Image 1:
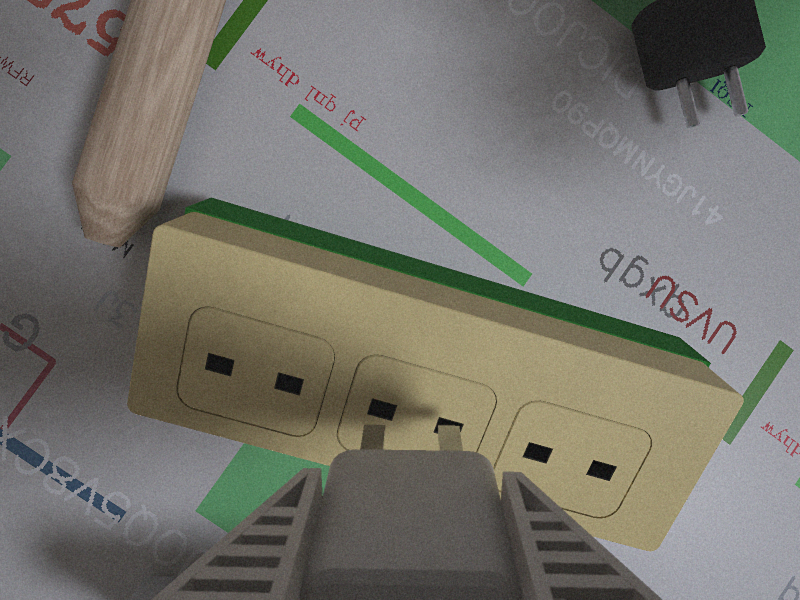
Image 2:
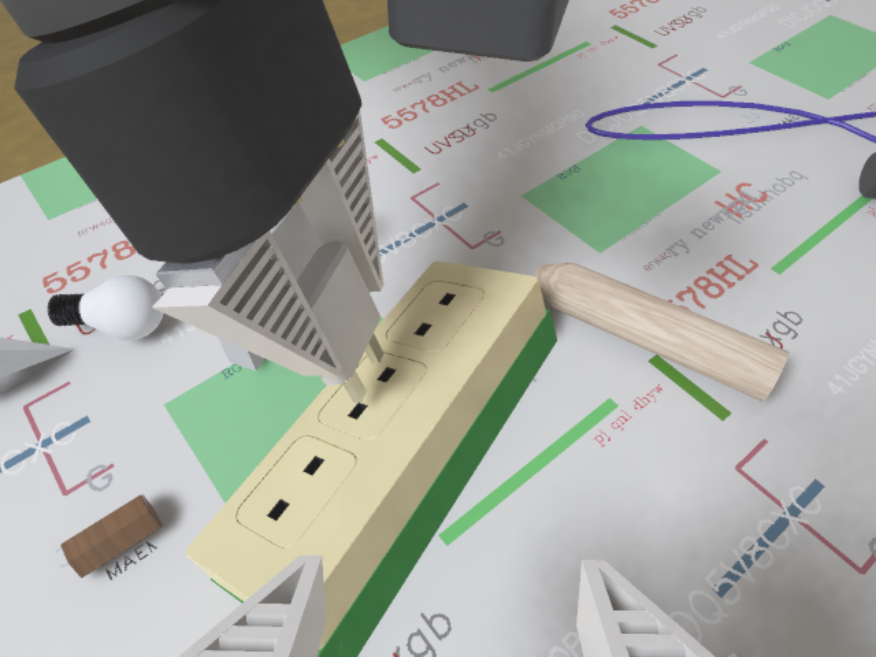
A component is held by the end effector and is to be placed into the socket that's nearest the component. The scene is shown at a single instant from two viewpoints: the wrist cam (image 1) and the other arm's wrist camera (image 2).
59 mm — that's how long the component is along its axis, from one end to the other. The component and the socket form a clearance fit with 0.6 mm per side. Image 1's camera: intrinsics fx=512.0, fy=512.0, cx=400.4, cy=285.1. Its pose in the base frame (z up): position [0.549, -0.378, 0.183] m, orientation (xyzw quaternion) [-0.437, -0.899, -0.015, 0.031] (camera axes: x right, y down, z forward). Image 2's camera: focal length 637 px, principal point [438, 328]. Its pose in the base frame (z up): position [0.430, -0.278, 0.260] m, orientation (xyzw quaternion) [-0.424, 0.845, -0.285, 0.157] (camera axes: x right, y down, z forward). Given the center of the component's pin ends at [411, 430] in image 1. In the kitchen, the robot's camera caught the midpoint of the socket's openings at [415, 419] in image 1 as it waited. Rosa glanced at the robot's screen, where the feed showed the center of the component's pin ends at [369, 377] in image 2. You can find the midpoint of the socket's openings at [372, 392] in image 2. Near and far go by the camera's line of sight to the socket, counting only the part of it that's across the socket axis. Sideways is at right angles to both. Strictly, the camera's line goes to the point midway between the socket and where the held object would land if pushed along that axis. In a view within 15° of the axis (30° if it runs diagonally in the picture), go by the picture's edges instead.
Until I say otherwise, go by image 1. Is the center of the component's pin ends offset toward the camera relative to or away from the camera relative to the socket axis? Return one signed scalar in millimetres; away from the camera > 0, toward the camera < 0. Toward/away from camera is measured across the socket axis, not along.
-1.6
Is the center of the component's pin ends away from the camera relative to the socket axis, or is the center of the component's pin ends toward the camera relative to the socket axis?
toward
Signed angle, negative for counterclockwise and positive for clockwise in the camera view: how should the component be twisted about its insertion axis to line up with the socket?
17°
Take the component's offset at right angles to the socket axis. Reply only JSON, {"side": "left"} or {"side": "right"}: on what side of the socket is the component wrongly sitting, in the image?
{"side": "left"}
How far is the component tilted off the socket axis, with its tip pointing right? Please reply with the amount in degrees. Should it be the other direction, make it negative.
0
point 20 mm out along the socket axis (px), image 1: [415, 458]
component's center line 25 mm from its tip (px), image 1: [411, 486]
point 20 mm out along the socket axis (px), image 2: [355, 361]
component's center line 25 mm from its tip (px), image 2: [347, 337]
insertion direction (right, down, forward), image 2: [0.29, 0.71, 0.64]
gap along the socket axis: 8.5 mm
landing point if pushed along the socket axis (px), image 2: [376, 390]
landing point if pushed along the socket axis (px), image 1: [411, 414]
